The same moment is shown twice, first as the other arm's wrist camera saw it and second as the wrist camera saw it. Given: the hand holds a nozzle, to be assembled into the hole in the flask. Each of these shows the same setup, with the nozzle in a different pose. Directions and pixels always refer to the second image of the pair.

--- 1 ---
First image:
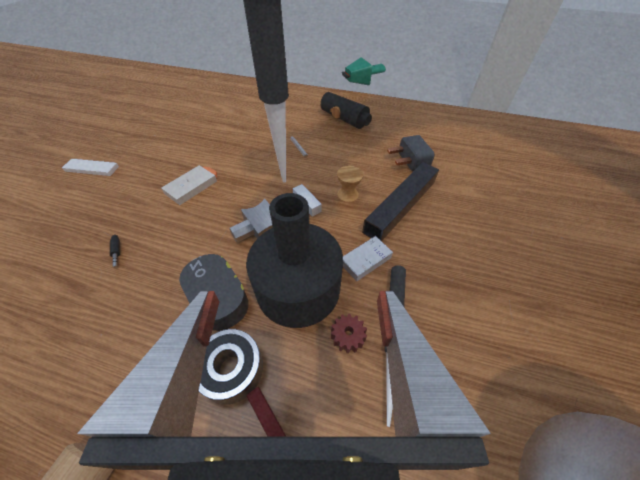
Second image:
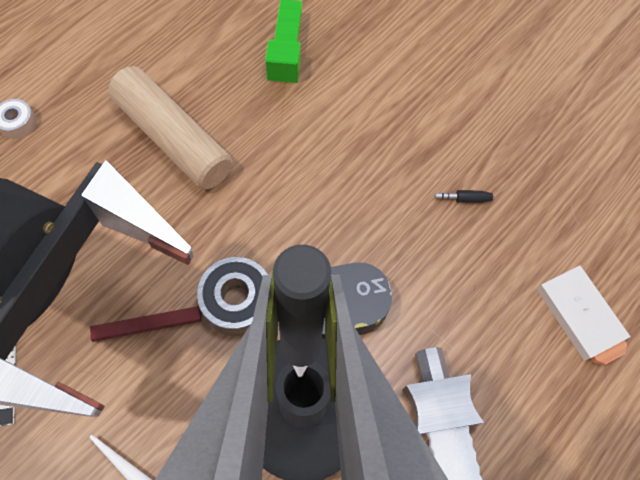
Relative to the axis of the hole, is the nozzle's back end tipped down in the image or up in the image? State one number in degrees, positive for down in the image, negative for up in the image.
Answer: 0
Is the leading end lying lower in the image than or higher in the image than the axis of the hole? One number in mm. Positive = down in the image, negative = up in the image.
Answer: -1
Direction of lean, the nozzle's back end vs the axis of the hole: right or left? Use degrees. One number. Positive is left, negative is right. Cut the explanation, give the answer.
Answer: 0
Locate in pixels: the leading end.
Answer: [300, 374]

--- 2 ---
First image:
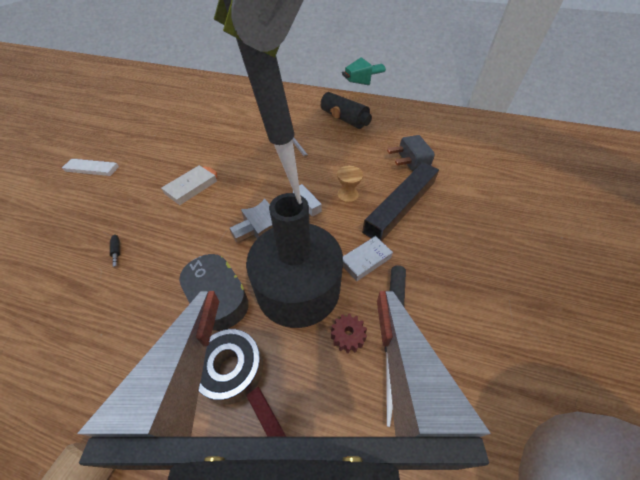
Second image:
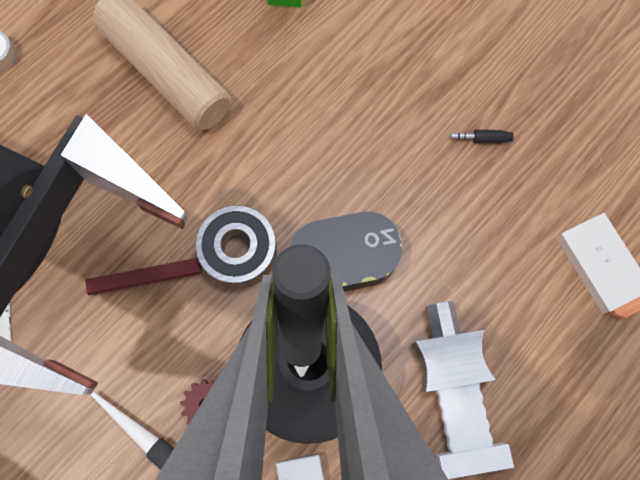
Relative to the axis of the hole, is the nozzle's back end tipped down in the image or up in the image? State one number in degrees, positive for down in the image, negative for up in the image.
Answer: -8
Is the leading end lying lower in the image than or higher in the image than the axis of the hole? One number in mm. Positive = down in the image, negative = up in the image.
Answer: +6
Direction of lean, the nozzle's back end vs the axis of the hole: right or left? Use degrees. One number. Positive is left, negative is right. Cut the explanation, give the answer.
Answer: -1
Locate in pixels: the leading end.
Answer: [301, 374]
